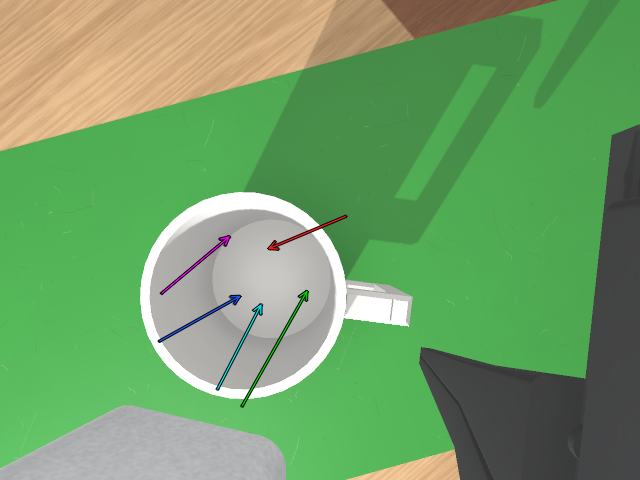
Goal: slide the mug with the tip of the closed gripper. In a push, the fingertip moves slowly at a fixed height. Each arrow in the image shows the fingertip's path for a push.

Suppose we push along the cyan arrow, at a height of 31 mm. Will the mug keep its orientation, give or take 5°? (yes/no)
yes
